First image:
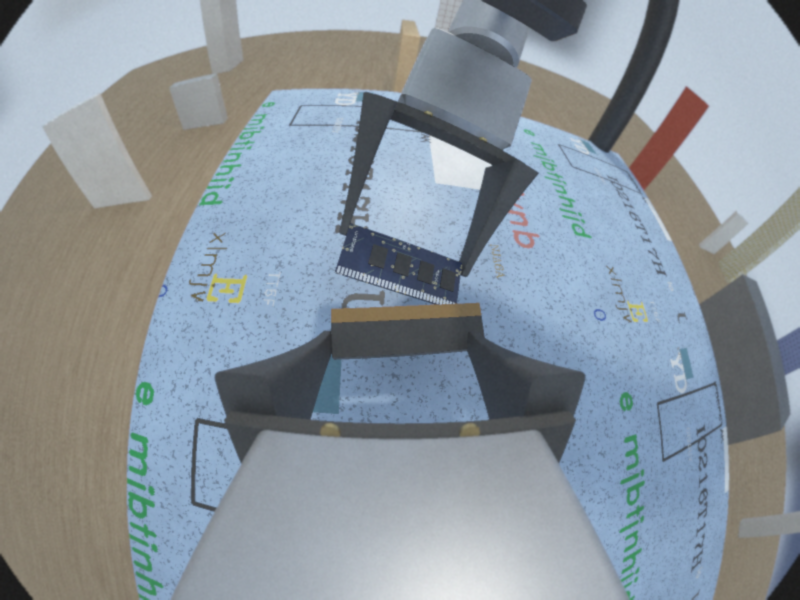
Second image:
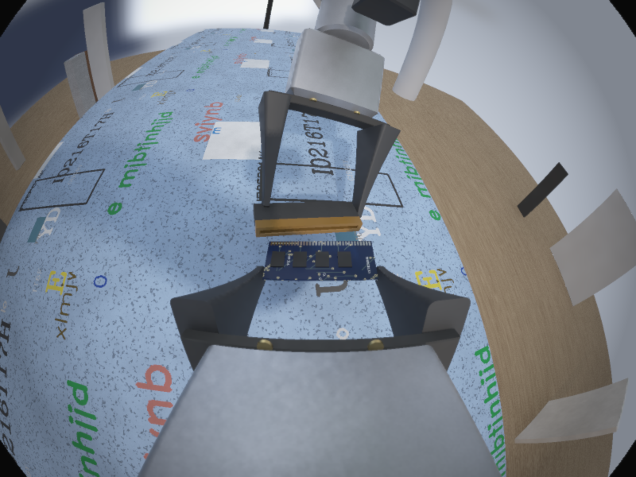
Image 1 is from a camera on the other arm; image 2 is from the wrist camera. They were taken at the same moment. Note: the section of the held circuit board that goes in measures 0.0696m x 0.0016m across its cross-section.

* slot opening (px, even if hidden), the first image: (407, 308)
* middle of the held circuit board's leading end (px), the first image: (398, 292)
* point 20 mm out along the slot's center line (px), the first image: (403, 272)
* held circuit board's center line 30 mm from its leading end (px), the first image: (408, 244)
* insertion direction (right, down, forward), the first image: [0.08, 0.95, -0.31]
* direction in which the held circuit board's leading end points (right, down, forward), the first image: [-0.19, 0.92, -0.33]
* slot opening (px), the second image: (312, 229)
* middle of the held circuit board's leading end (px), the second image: (320, 241)
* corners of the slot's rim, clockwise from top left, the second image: (260, 231), (357, 226), (356, 228), (260, 233)
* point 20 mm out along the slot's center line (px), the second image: (320, 252)
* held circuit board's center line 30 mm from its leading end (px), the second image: (320, 279)
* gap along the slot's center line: 9.4 mm
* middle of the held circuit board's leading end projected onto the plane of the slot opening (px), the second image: (316, 231)
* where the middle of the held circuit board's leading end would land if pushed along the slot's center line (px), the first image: (399, 309)
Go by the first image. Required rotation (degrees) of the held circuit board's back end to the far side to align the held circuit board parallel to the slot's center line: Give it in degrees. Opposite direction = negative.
-3
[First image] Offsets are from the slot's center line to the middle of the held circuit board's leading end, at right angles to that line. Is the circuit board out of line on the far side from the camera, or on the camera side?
On the far side from the camera, 1.5 mm.
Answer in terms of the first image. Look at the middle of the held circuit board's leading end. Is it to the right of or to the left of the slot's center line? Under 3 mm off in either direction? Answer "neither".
left
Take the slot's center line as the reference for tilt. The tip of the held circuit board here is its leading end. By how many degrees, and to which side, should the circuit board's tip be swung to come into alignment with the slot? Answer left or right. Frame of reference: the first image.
16 degrees, right
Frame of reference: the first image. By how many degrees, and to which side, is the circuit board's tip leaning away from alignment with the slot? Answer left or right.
16 degrees, left
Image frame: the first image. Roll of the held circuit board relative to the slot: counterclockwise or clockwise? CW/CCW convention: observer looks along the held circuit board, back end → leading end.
counterclockwise
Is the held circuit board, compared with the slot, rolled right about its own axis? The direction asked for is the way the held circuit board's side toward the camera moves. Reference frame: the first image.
yes
